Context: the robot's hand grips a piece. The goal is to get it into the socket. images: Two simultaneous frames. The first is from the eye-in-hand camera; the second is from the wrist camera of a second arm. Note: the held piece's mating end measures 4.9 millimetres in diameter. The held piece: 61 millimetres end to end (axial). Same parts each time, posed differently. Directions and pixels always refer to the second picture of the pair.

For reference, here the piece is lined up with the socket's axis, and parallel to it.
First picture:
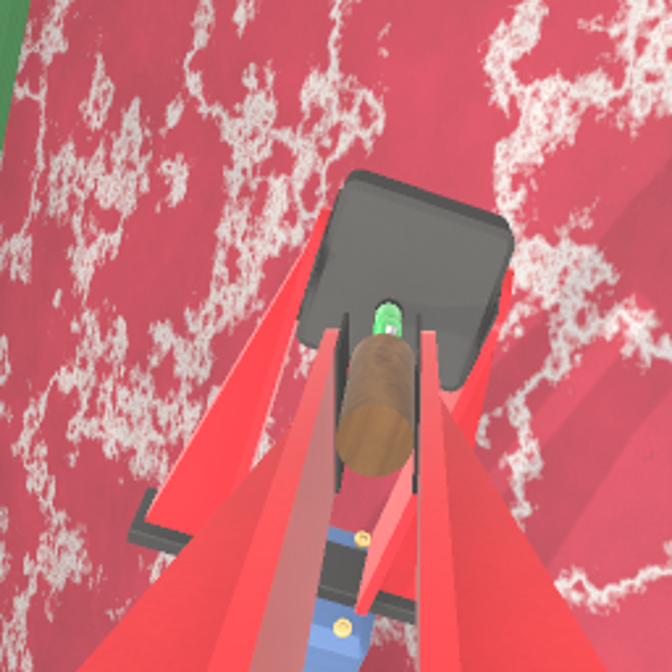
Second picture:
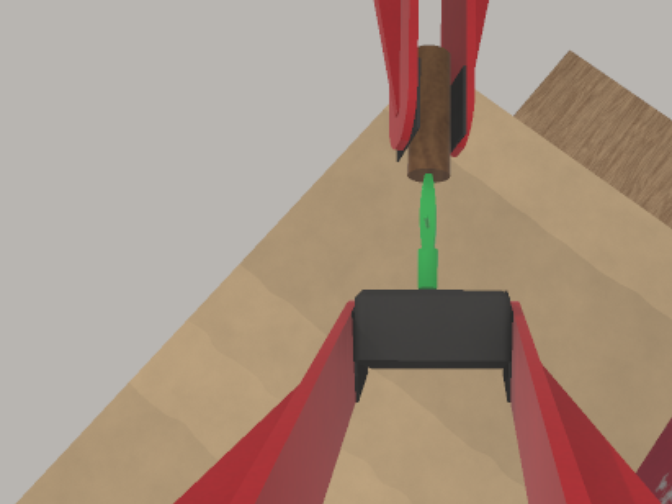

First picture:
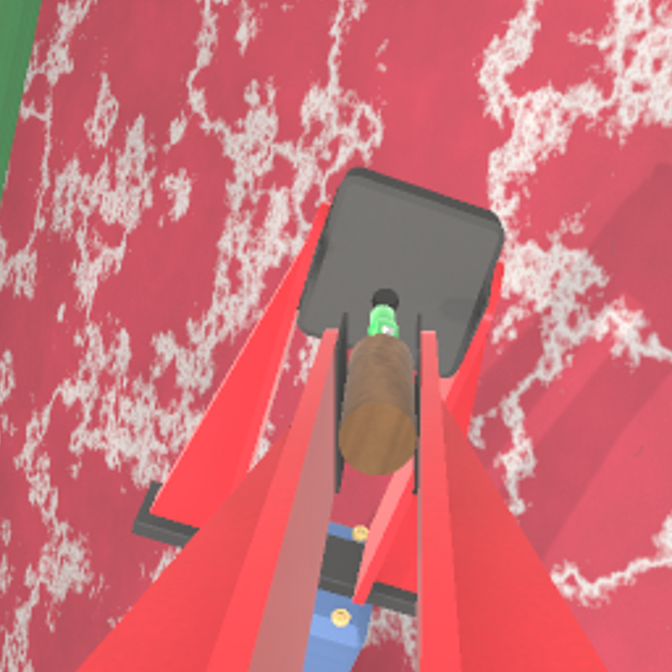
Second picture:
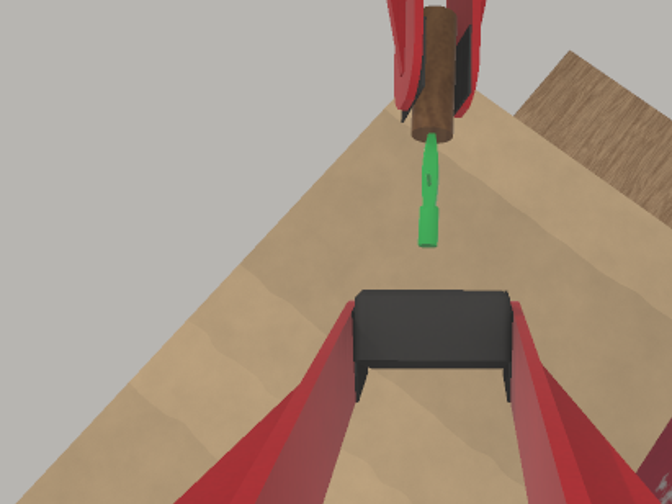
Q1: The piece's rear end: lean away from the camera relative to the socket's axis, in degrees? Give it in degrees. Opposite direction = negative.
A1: -1
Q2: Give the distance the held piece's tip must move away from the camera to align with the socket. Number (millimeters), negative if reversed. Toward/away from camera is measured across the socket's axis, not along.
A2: -0.1

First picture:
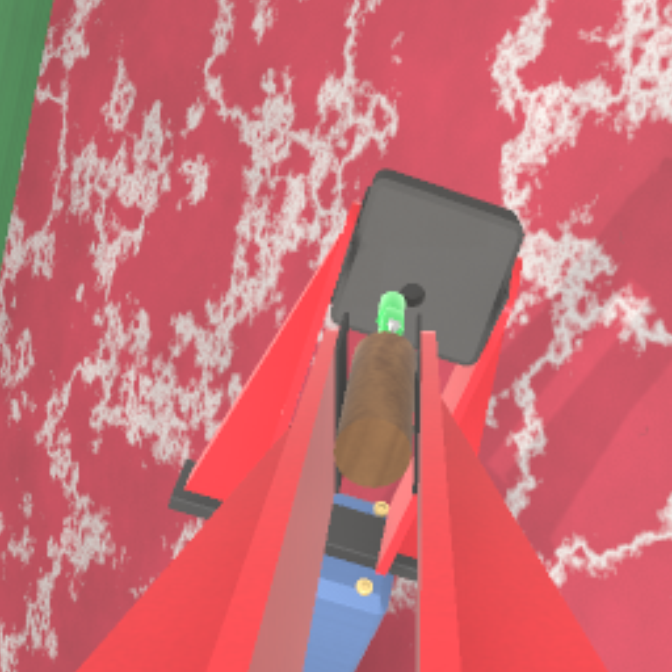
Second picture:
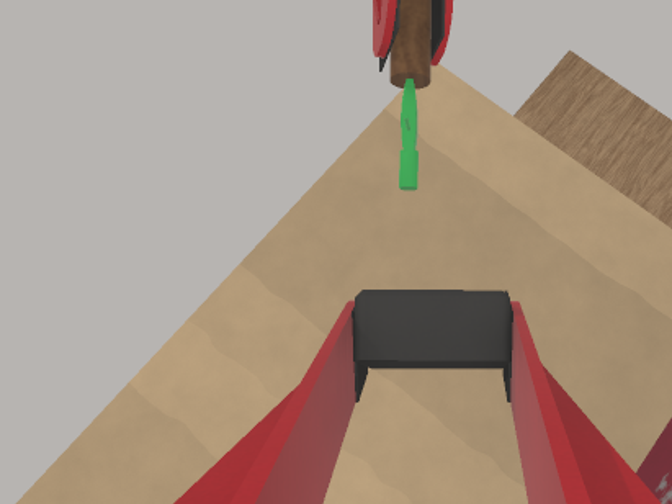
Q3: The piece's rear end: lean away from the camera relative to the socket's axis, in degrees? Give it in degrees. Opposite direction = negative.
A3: -4
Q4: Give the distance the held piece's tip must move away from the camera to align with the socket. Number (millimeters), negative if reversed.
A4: -5.4

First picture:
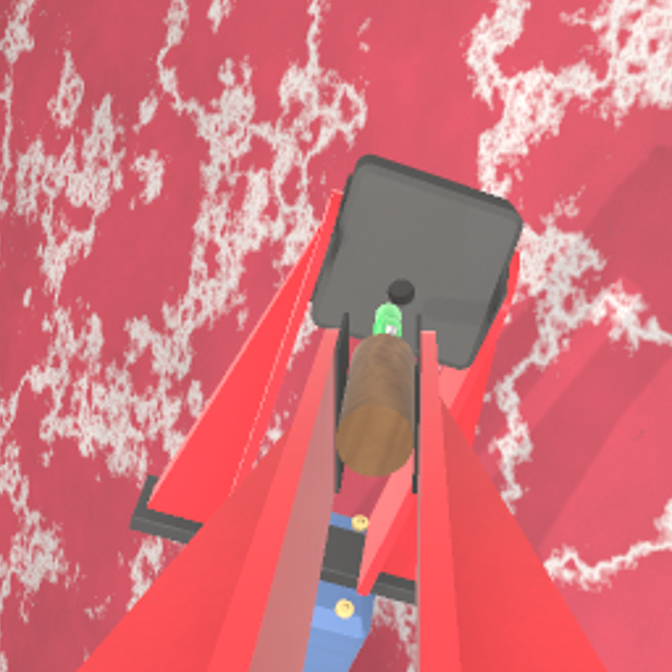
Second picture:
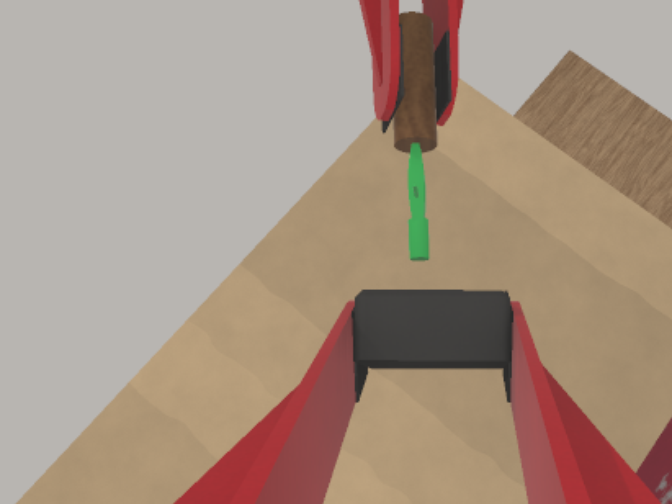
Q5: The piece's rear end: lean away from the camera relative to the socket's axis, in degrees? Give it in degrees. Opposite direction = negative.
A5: -1
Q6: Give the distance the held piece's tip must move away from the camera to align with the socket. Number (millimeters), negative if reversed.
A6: 2.8

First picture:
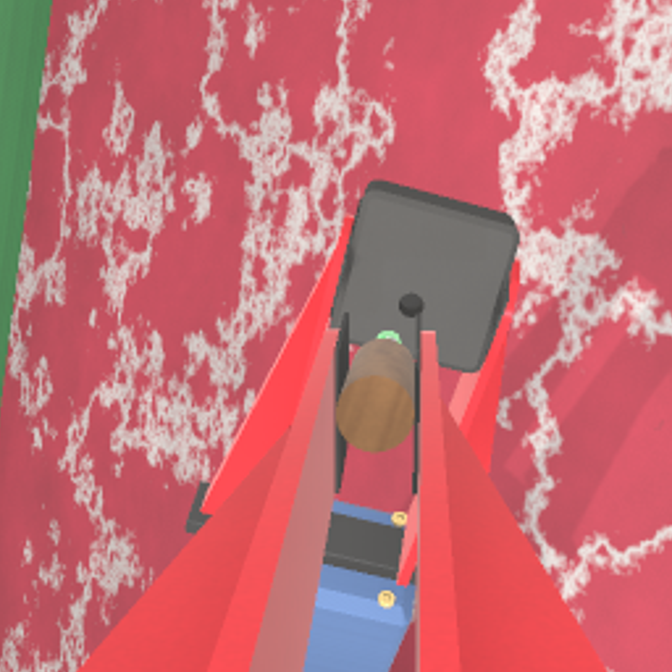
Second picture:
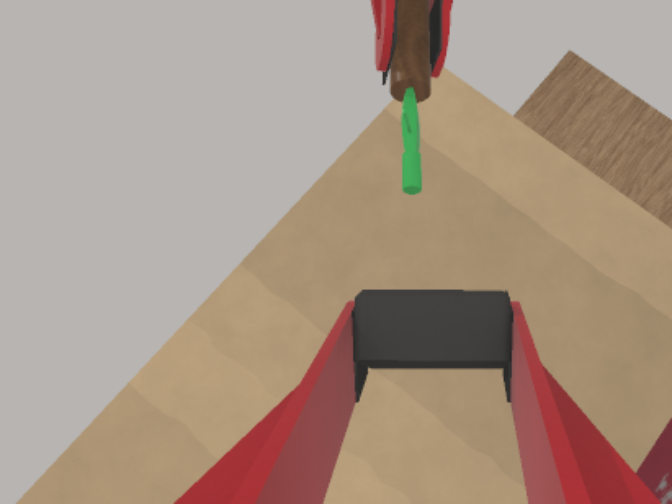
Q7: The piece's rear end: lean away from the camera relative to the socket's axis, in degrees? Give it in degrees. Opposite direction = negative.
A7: 9
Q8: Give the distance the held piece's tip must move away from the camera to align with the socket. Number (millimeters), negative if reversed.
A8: 0.7
